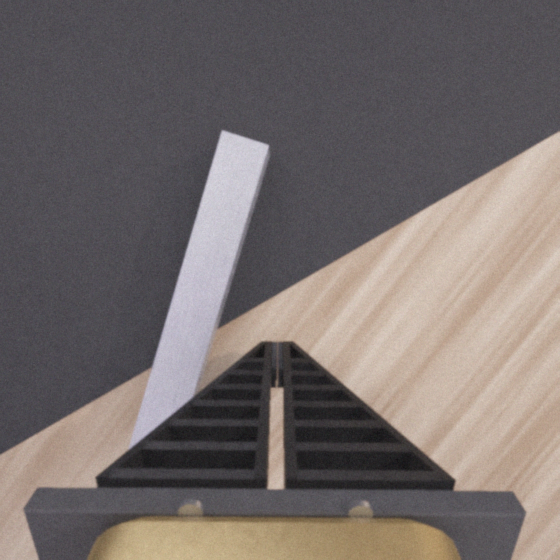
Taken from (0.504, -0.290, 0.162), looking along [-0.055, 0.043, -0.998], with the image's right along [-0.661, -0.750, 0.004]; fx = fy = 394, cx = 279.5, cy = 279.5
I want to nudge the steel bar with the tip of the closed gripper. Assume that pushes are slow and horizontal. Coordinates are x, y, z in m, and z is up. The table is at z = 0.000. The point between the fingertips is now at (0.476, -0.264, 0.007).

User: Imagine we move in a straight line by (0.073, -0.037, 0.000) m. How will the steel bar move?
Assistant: It slides, and turns counterclockwise by about 15° (seen from above).

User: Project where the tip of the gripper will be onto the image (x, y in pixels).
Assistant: (223, 148)

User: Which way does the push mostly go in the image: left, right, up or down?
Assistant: up

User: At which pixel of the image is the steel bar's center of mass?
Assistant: (192, 327)

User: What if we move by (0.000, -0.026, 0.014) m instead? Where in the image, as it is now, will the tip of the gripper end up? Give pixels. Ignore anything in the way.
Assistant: (331, 312)

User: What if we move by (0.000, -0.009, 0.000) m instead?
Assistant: (293, 336)
